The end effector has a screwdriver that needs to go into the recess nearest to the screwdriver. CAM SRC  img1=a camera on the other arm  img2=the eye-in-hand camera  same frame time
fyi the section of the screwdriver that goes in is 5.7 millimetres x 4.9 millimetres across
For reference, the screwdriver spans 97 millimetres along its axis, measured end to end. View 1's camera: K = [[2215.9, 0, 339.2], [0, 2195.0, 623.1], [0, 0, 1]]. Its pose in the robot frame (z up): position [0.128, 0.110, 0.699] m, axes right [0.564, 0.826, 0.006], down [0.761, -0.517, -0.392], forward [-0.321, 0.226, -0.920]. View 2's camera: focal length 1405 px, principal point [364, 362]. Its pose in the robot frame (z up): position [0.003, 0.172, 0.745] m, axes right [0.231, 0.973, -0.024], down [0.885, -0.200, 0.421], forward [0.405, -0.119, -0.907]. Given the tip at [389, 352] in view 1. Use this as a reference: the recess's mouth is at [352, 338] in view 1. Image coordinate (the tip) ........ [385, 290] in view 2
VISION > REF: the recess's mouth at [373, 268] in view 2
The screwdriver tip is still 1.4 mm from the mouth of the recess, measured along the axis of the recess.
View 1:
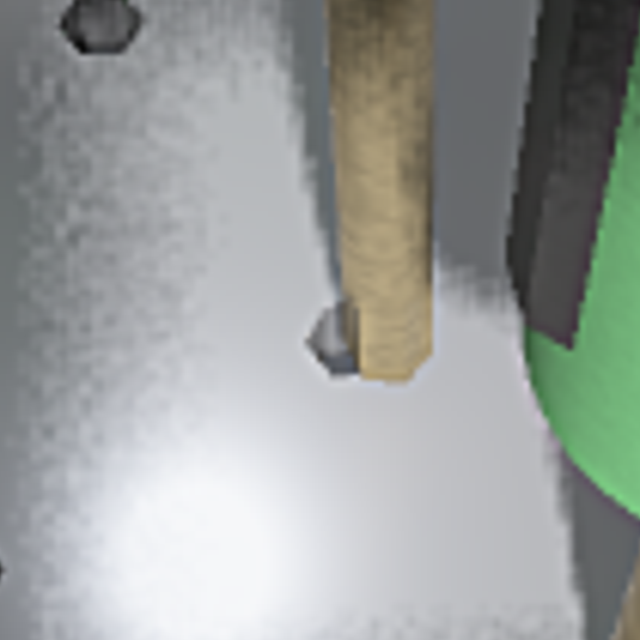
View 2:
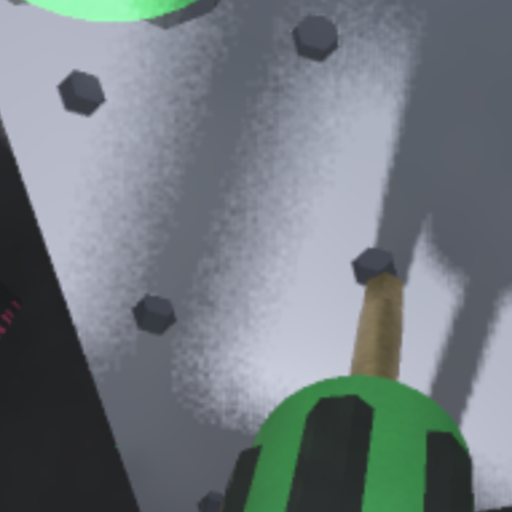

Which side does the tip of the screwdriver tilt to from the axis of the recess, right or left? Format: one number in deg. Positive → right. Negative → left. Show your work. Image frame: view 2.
Tip at [385, 290]
50 mm back along its center line: [361, 469]
If it were straight, that would be at [379, 477]
The difference has a component of 18.5 px left
At about 10.05 px/mm, that's 18.5 / 10.05 = 1.8 mm
Its rear end leans asin(1.8 / 50) = 2° that way, so its tip points right
Answer: +2
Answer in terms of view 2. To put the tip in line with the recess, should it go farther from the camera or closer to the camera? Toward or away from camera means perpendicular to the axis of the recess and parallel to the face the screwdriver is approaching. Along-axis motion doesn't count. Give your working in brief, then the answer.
View 2: tip at [385, 290], recess at [373, 268]
View 1: tip at [389, 352], recess at [352, 338]
Let g be the gap along the axis, d the offset away from view 2's camera, and s the offset to the right in view 2
s ≈ 1.6 mm
In view 2 it looks 2.8 mm out along the axis: 0.36 g + 0.93 d - 0.01 s = 2.8
In view 1 it looks -0.8 mm out along the axis: 0.51 g - 0.81 d + 0.3 s = -0.8
Solving: g = 1.4 mm, d = 2.5 mm
Answer: closer
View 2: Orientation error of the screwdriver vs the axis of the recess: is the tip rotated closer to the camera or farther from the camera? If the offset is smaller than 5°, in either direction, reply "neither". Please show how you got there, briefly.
If it were straight, the screwdriver would be seen about 22° from end-on
It's seen about 21° from end-on
Its rear end leans 22 - 21 = 1° closer to the camera, so its tip points farther from the camera
Answer: neither
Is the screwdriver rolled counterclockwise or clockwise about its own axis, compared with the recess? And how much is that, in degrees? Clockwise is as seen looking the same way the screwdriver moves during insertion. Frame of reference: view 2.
13° clockwise
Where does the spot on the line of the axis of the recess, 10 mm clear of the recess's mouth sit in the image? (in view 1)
[354, 256]
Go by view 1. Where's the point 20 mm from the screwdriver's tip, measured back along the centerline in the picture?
[384, 173]
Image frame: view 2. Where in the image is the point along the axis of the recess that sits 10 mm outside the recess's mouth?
[372, 297]
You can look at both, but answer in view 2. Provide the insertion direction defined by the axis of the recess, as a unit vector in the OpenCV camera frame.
[0.02, -0.42, 0.91]
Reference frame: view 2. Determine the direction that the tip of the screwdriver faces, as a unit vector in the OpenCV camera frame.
[0.06, -0.40, 0.91]
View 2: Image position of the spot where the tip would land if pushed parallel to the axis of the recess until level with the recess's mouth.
[385, 286]
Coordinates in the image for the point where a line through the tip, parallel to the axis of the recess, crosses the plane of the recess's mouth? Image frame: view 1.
[388, 362]
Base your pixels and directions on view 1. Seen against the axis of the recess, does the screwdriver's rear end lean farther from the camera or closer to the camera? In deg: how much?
0°
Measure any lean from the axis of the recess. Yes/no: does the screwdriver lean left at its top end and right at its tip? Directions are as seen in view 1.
yes
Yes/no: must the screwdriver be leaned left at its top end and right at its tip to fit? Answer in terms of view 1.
no
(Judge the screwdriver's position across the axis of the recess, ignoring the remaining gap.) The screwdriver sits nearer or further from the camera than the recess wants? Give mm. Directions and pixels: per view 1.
Nearer, 1.8 mm.
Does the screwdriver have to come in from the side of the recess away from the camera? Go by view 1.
No
